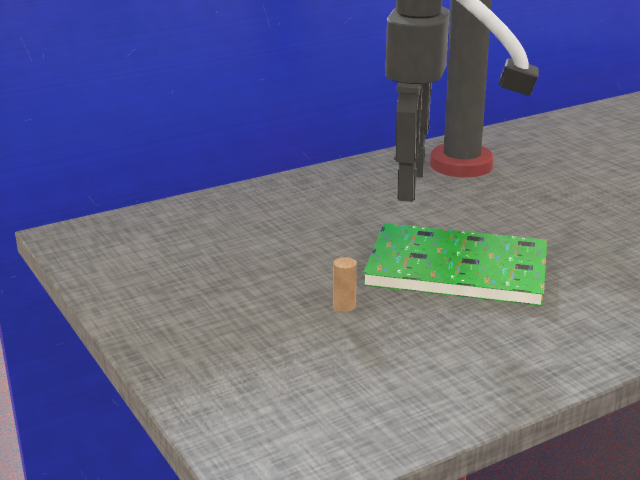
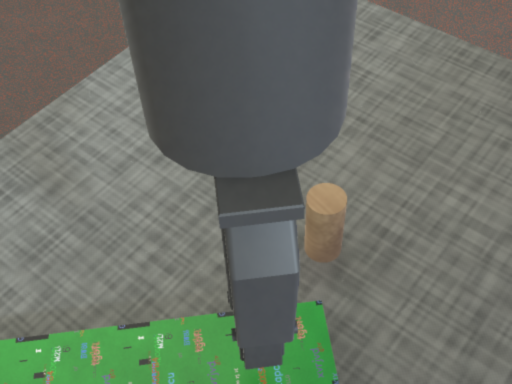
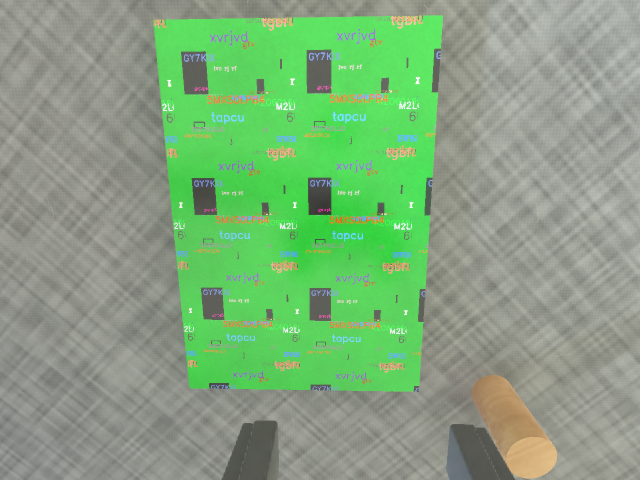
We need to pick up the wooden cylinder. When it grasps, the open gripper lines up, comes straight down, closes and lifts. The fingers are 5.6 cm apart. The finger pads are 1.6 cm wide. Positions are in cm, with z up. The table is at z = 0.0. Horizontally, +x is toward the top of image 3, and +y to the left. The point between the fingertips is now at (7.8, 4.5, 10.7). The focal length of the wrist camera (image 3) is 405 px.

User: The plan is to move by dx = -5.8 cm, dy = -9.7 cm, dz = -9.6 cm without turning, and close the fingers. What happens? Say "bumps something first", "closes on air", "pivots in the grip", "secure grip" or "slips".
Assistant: secure grip

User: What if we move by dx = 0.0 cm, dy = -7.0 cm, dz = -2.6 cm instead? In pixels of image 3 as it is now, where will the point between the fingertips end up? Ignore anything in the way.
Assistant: (539, 400)

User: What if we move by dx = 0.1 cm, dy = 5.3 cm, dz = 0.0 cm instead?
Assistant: (206, 440)

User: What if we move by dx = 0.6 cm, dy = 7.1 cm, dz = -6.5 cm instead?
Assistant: (207, 333)

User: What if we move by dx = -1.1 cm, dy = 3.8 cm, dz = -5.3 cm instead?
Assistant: (272, 379)

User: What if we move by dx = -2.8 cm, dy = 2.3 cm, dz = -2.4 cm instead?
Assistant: (301, 457)

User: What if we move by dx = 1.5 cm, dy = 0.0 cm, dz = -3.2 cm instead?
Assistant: (357, 353)

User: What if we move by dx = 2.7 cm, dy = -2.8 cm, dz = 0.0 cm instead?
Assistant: (453, 375)

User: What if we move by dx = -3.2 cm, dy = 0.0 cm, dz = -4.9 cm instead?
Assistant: (353, 425)
